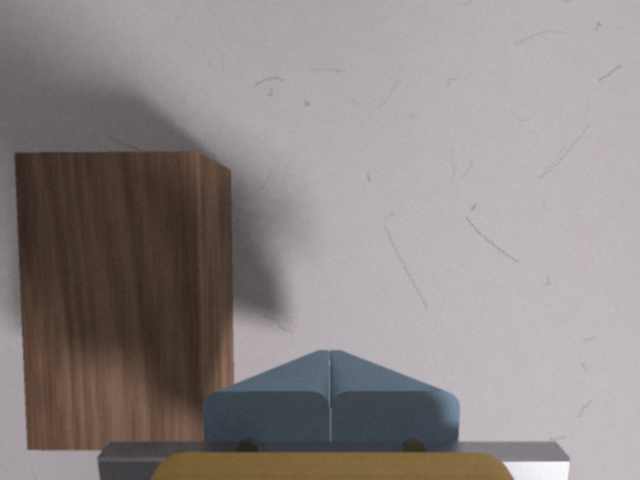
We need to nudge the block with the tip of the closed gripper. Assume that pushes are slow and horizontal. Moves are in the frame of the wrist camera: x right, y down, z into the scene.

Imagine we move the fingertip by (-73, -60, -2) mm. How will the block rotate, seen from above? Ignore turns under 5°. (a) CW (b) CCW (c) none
b
